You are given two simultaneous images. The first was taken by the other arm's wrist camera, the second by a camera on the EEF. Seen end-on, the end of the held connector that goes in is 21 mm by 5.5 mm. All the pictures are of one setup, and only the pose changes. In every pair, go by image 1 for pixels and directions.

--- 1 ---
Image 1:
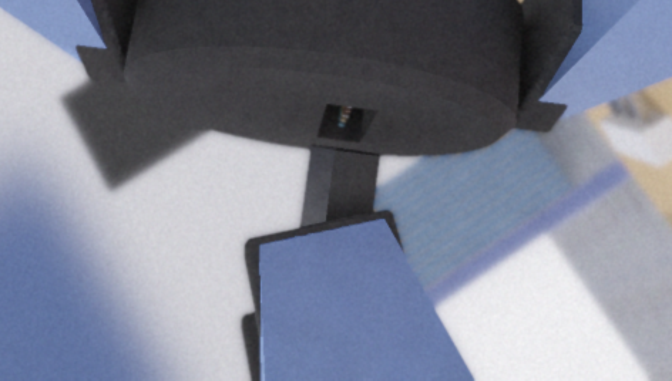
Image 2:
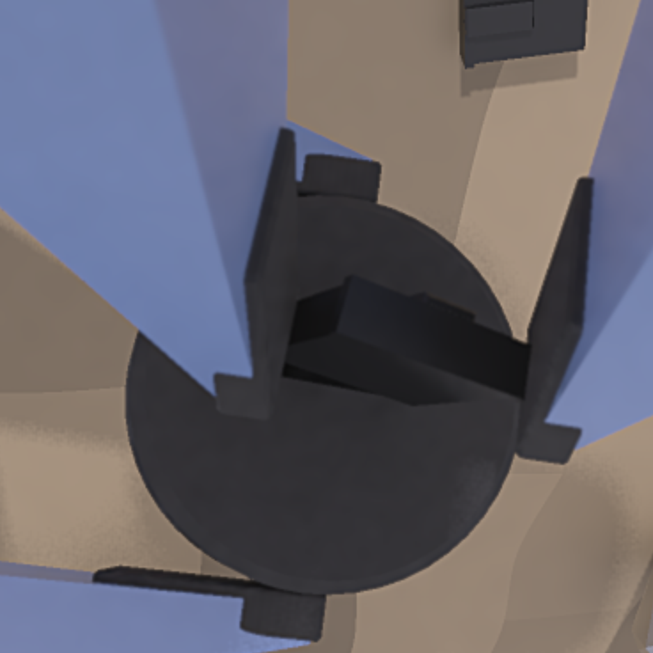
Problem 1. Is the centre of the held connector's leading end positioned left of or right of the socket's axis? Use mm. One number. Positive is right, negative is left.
0.1

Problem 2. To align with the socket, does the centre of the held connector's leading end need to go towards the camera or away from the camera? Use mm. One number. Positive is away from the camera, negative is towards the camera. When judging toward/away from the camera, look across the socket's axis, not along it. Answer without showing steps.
1.9

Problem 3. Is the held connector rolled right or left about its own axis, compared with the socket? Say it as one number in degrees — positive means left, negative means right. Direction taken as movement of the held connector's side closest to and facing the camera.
-7

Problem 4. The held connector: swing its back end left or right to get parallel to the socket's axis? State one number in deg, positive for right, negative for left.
1

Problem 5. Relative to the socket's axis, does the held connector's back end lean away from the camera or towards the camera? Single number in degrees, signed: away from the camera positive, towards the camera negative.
11

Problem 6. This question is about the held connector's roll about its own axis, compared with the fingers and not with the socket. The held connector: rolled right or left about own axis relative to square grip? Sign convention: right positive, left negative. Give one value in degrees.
7

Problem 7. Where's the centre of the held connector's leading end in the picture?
(342, 148)

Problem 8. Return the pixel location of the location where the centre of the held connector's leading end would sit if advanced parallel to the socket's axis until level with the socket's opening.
(345, 122)

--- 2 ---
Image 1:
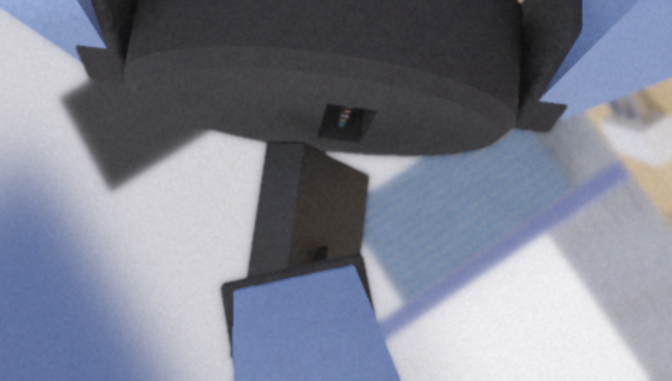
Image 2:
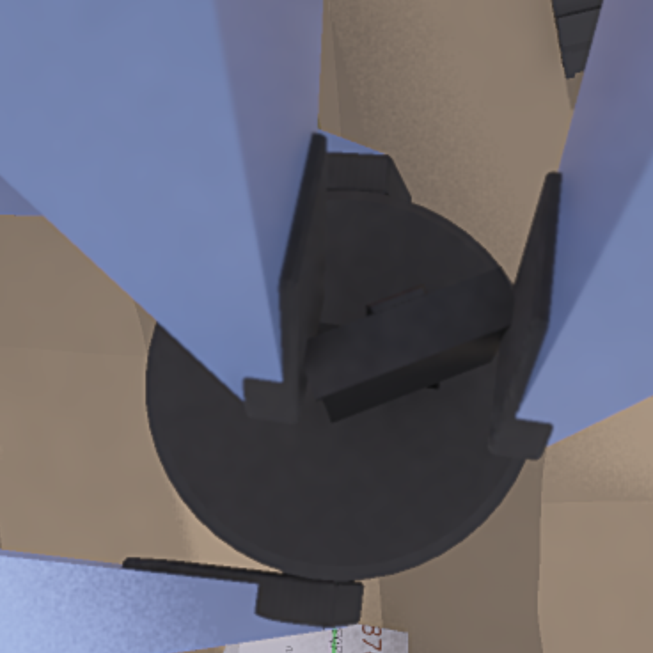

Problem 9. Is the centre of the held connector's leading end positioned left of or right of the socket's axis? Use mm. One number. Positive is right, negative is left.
-2.5

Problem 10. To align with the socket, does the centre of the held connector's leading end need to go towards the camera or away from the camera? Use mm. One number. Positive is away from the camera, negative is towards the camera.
-6.0

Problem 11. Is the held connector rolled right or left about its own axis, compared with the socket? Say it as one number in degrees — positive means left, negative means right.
30

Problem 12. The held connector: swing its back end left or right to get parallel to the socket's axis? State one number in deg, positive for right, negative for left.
0

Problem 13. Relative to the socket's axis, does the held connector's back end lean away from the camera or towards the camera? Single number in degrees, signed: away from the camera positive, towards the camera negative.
0

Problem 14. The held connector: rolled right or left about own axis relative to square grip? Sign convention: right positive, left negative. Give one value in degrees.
-30

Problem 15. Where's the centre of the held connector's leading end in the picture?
(321, 158)

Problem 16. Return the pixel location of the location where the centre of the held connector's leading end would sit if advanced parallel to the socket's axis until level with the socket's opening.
(325, 131)

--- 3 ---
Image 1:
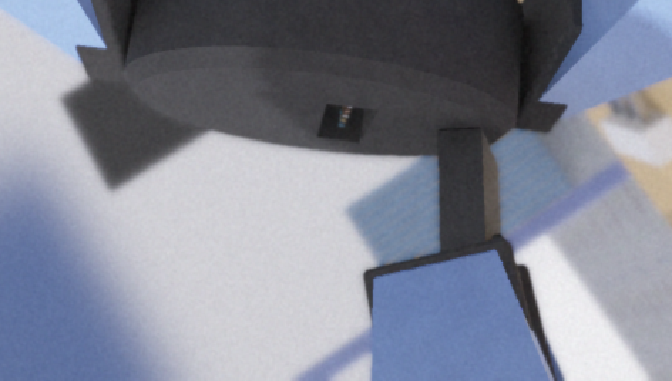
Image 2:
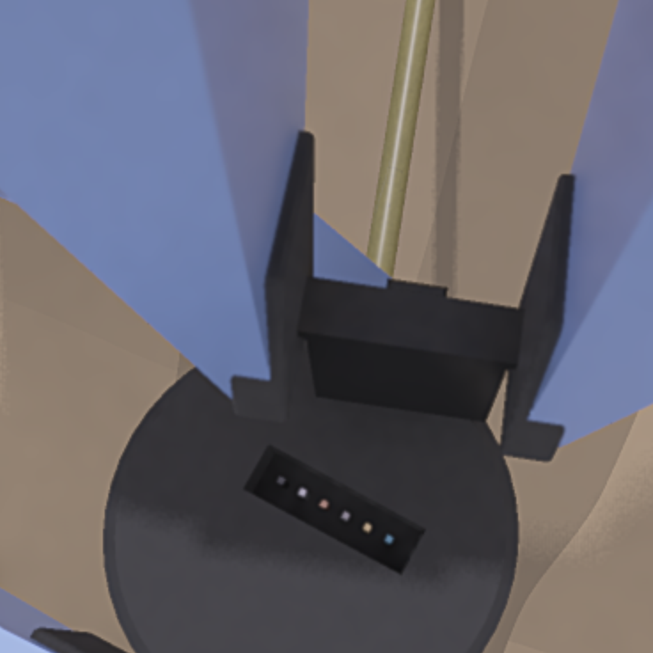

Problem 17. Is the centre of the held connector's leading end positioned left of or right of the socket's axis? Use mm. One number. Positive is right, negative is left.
16.6

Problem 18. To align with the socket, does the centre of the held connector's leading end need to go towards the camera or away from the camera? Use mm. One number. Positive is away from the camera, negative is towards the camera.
-2.6

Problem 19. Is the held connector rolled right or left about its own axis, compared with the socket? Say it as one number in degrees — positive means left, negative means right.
20

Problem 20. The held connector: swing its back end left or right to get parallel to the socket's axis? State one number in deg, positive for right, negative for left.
-6

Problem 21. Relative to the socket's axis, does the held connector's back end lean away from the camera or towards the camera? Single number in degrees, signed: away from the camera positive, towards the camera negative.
-2

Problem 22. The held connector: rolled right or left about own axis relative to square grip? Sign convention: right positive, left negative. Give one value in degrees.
0

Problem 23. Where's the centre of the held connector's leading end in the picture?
(470, 147)

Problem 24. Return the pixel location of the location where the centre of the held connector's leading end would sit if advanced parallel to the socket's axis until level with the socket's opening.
(470, 142)

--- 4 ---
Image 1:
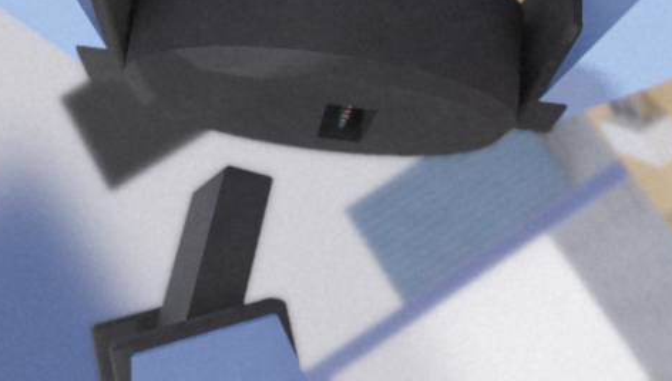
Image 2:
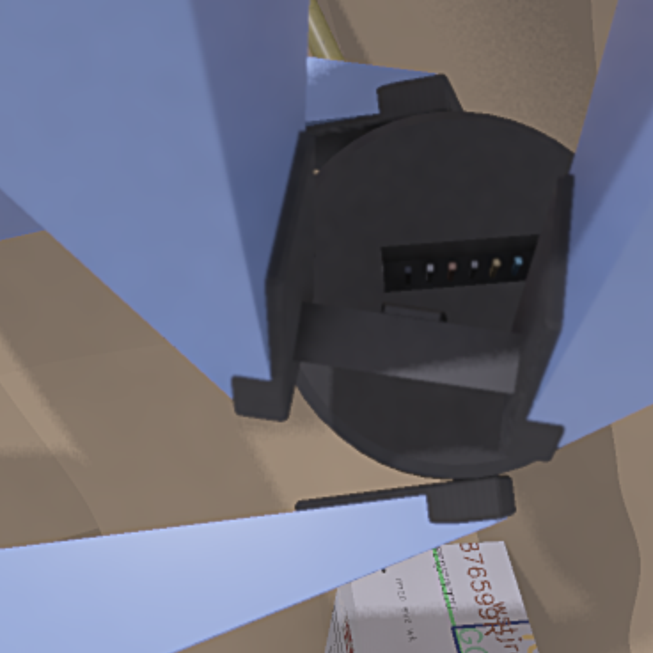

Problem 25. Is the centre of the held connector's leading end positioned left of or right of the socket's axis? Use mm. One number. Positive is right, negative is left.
-13.0

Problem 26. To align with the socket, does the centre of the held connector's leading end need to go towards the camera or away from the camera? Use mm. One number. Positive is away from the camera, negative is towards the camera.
7.2

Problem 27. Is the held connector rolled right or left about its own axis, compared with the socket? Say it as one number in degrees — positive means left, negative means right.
-14

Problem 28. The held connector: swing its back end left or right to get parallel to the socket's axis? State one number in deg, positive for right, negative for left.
5

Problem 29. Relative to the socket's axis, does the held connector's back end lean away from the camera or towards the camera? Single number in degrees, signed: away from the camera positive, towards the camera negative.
-4

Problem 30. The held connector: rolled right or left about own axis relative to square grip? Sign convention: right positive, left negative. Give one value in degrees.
0

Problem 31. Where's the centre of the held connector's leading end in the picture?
(230, 183)

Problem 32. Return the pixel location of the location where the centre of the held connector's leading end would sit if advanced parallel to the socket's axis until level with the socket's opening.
(243, 99)
